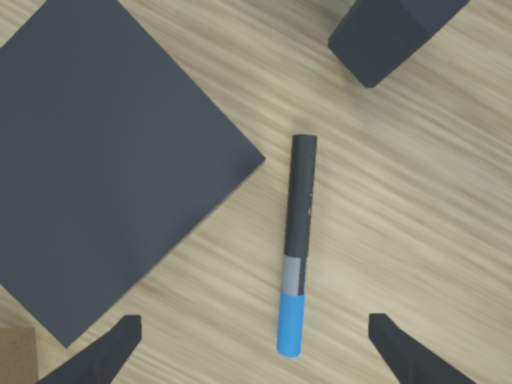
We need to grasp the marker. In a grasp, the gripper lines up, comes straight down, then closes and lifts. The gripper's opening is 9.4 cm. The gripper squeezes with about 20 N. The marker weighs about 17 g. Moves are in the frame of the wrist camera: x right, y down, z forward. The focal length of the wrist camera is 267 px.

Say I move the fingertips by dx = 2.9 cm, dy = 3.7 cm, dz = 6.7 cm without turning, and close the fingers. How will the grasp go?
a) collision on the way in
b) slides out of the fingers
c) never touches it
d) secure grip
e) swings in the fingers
d

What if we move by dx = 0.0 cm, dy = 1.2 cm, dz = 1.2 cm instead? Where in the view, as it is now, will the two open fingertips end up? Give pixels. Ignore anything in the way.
(153, 339) and (356, 338)

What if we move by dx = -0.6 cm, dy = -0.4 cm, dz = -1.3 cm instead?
(110, 333) and (365, 331)
